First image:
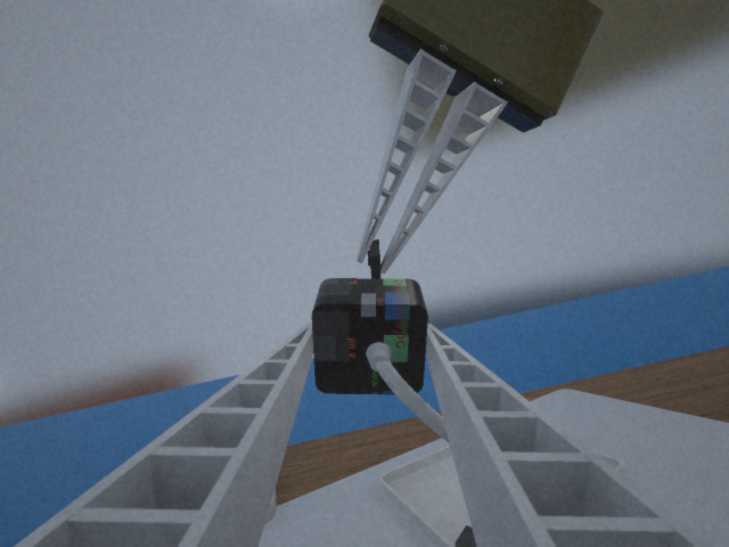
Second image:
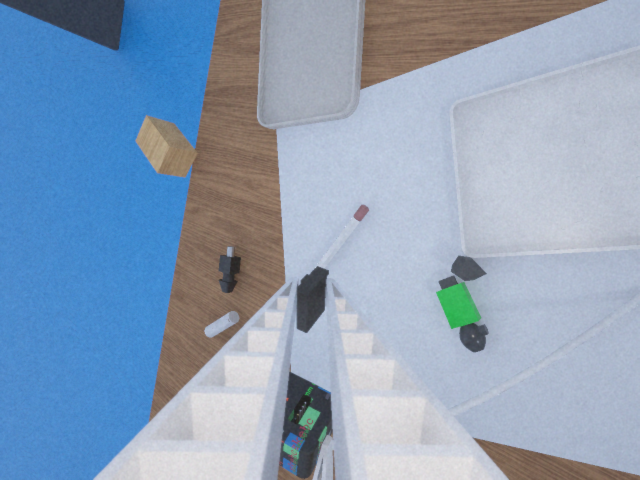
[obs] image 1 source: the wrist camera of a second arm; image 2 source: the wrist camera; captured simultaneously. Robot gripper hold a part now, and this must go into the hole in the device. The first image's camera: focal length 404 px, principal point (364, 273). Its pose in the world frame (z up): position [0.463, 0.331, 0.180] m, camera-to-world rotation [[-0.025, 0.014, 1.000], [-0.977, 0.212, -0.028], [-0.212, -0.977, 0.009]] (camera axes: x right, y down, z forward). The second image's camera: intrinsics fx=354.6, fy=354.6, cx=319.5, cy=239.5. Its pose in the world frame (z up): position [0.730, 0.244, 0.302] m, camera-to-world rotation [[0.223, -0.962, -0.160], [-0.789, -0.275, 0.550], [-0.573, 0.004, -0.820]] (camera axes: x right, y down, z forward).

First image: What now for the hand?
Swing the part's back end 4.0 degrees farther from the camera, pivoting on its leading end. Twist it 2.2 degrees counterclockwise, as seen from its back end. Move the part 1.8 mm closer to the camera. Then push it straight in.

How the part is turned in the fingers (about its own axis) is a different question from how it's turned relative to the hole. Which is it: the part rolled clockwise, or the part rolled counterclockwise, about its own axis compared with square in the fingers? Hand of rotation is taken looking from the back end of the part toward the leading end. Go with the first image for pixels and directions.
clockwise
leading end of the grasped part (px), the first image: (375, 269)
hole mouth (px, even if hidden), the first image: (378, 321)
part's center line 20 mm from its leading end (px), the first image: (374, 254)
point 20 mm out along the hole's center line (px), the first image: (377, 299)
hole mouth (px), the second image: (300, 408)
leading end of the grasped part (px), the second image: (311, 319)
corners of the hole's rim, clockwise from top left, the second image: (303, 393), (313, 398), (297, 425), (287, 419)
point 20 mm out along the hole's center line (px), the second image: (303, 383)
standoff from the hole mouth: 59.1 mm
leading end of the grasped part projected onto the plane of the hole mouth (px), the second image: (302, 405)
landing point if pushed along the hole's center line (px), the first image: (377, 325)
